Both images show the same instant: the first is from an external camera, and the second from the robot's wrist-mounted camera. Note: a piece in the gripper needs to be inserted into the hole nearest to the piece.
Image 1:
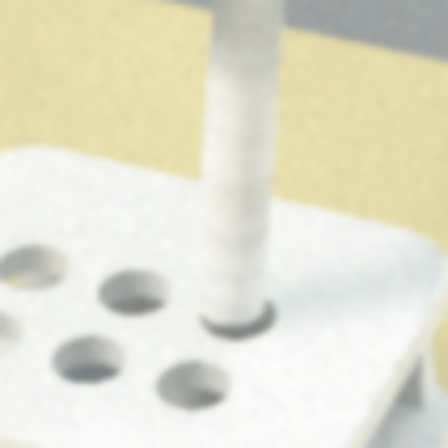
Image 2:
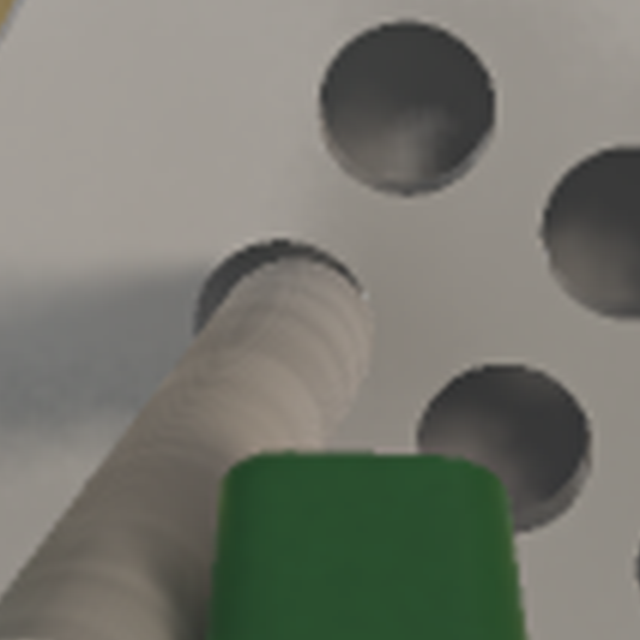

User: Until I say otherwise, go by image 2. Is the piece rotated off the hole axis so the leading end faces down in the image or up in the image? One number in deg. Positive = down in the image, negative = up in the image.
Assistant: 0
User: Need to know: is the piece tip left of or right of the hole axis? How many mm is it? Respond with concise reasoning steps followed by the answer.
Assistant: Leading end at (296, 336), hole at (281, 326)
Gap along the axis ≈ 1.9 mm
Pushed straight in, it lands at (298, 327)
Its miss has a component of 16.5 px right
Scale that way ≈ 22.8 px/mm
Offset = 16.5 / 22.8 = 0.7 mm
=> Right, 0.7 mm
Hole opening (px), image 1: (238, 316)
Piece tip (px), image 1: (230, 302)
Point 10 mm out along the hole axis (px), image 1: (233, 237)
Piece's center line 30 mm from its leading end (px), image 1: (245, 55)
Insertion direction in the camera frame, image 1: [0.07, 0.85, 0.53]
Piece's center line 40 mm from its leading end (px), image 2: (117, 623)
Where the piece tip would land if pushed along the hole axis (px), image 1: (231, 317)
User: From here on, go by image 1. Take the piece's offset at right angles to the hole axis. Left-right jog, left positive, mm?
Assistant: -0.7 mm
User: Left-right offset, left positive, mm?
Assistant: 0.7 mm
